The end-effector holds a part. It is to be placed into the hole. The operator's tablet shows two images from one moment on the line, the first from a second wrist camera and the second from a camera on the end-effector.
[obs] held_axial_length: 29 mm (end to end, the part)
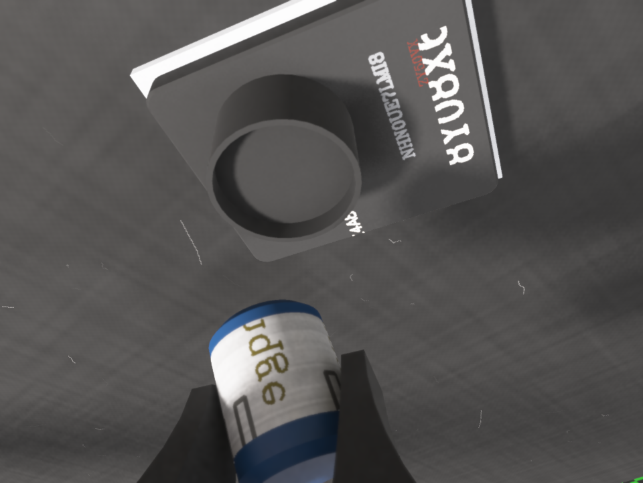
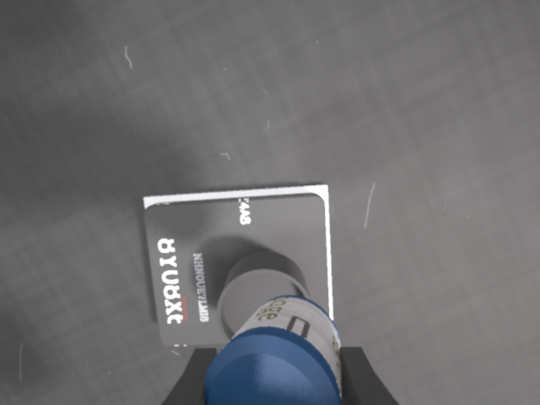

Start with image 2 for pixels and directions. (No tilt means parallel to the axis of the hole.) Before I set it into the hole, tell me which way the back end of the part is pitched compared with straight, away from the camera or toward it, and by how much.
Toward the camera by 13°
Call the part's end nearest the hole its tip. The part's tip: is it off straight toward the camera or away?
Away, by 13°.
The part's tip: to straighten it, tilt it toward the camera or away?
Toward, by 13°.
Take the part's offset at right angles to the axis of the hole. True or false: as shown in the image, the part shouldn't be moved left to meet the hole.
False
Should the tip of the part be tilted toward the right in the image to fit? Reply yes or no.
no
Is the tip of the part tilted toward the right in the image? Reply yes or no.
yes
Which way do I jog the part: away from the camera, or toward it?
away
